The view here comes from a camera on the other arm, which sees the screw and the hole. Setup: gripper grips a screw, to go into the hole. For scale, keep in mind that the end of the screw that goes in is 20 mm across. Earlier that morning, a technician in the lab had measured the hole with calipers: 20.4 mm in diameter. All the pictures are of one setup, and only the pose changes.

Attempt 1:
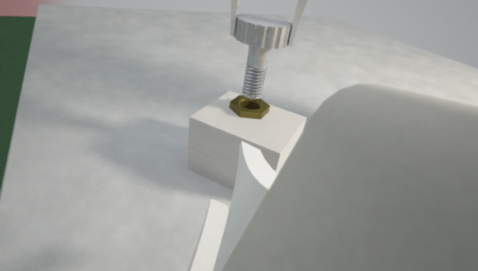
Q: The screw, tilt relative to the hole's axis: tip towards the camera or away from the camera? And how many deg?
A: 0°

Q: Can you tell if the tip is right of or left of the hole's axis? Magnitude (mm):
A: 0.0 mm

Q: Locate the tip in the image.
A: [251, 94]

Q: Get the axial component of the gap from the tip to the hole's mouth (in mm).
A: 9.6

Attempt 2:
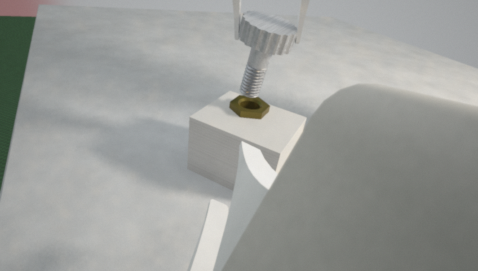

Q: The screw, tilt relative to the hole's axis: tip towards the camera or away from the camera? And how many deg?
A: 7° away

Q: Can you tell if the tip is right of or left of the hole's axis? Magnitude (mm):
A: 3.0 mm left

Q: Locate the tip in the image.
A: [249, 92]

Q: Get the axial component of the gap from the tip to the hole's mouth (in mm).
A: 10.9

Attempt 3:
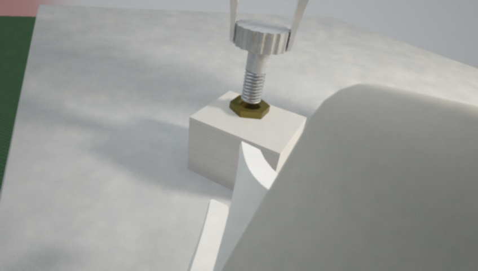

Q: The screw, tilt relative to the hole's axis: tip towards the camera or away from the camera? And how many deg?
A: 0°

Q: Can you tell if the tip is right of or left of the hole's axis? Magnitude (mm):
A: 0.1 mm left

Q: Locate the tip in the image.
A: [250, 99]

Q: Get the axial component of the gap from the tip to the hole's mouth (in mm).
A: 4.6

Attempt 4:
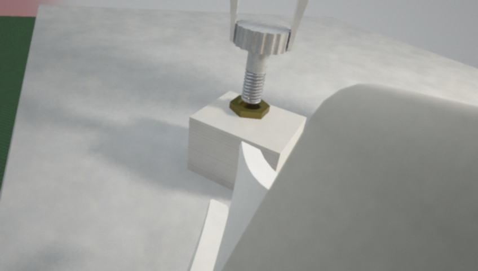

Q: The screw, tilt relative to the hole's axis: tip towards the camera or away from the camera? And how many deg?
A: 0°

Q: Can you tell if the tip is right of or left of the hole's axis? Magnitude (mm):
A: 0.0 mm

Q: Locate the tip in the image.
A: [250, 99]

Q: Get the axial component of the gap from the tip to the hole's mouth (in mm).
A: 4.6

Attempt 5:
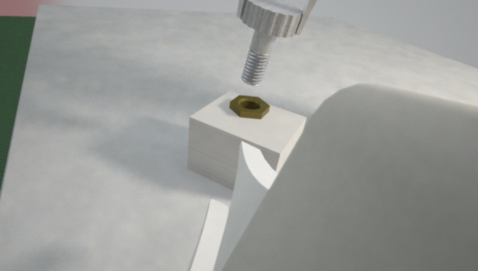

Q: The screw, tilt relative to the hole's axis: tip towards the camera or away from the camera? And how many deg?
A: 5° away

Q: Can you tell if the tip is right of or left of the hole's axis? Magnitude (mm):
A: 2.9 mm left

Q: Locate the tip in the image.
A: [251, 80]

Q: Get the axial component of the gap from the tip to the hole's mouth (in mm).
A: 24.8

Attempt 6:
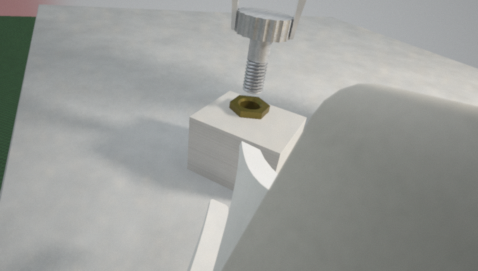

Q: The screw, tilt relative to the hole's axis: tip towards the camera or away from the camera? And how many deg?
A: 0°

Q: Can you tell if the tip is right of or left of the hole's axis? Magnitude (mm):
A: 0.1 mm left

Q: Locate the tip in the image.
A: [252, 90]

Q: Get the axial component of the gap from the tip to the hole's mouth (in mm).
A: 14.7

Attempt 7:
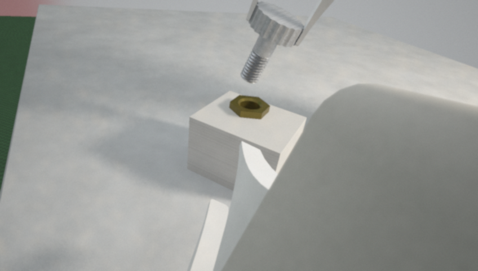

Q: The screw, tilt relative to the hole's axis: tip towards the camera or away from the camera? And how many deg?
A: 7° away

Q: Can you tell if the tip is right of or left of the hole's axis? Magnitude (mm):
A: 5.7 mm left

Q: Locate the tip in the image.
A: [248, 78]

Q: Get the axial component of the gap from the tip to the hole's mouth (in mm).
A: 15.7

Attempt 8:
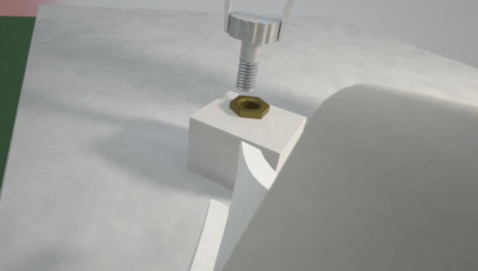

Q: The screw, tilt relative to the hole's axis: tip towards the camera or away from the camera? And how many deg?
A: 0°

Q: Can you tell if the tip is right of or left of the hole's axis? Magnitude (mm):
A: 7.8 mm left

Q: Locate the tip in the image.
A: [244, 88]

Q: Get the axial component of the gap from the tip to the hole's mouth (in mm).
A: 7.4
